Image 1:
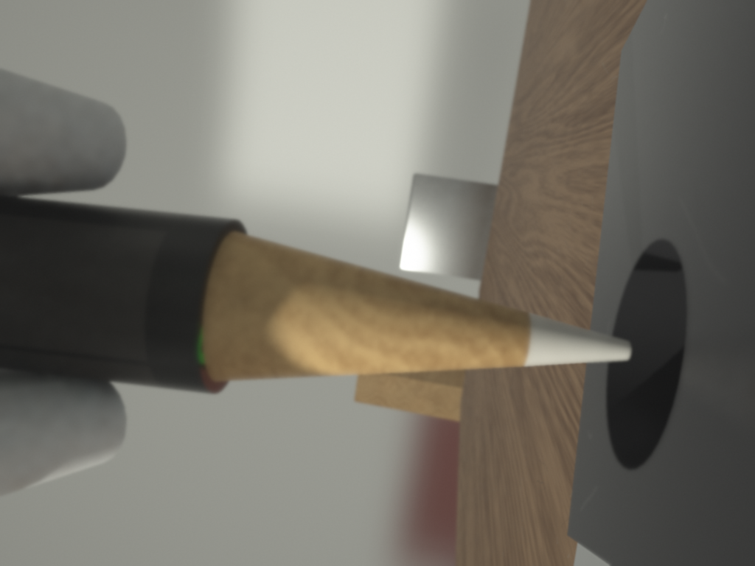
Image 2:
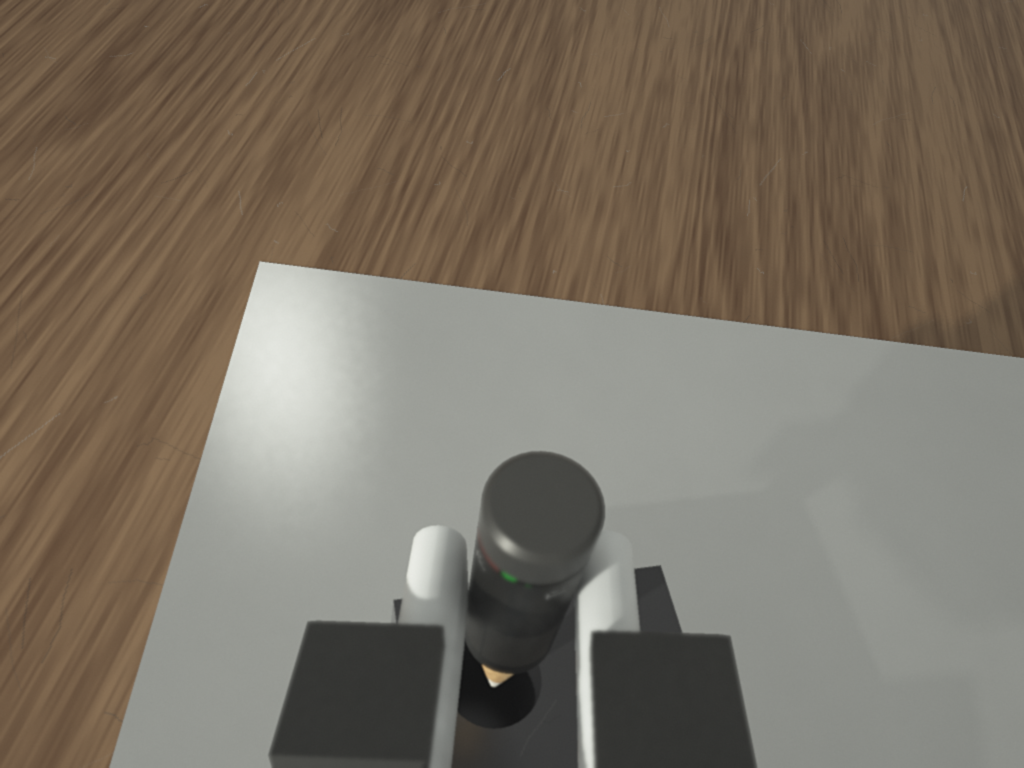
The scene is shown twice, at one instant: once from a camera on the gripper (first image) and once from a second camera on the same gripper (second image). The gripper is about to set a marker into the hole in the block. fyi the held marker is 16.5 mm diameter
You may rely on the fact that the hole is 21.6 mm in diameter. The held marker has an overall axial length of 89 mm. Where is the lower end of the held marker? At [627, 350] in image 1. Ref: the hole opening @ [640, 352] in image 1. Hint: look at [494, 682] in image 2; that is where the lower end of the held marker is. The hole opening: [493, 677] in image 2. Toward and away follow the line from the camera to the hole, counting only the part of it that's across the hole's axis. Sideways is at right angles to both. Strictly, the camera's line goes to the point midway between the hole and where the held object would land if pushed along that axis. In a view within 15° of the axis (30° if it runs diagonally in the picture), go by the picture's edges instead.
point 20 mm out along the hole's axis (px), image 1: [429, 316]
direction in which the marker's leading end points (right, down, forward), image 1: [0.99, 0.11, -0.05]
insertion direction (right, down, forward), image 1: [0.98, 0.16, -0.11]
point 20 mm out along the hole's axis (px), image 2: [506, 645]
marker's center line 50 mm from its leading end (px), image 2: [516, 603]
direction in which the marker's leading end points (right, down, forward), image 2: [-0.09, 0.56, 0.83]
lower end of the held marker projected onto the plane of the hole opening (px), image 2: [493, 685]
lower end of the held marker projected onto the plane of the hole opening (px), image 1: [645, 353]

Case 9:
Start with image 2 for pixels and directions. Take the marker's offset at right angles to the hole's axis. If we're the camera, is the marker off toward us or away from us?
toward us

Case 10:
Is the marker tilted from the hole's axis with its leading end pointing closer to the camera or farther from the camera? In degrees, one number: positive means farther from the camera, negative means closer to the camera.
4

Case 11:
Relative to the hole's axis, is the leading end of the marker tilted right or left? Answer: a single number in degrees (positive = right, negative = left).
2

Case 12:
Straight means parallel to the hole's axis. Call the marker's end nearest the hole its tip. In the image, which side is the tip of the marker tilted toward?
Right

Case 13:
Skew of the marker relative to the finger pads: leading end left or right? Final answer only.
left

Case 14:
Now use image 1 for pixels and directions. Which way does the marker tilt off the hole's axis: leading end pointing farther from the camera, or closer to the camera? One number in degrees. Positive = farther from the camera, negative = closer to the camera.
3

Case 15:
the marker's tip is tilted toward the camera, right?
no
